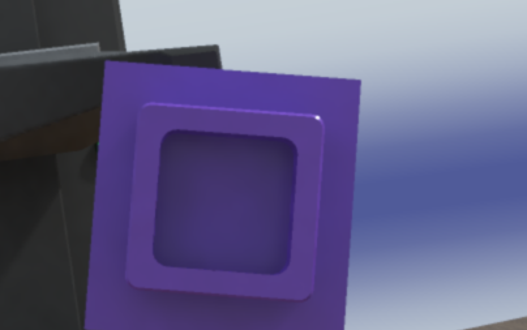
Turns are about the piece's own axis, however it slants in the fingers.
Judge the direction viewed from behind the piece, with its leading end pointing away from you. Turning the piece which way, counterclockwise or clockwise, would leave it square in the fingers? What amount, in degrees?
Clockwise, 13°
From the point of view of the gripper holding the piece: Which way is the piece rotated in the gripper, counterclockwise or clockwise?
Counterclockwise
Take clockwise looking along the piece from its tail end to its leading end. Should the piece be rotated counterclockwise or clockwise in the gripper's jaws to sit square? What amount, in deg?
Clockwise, 13°
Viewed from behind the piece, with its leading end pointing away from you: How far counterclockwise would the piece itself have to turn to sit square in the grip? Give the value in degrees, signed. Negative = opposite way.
-13
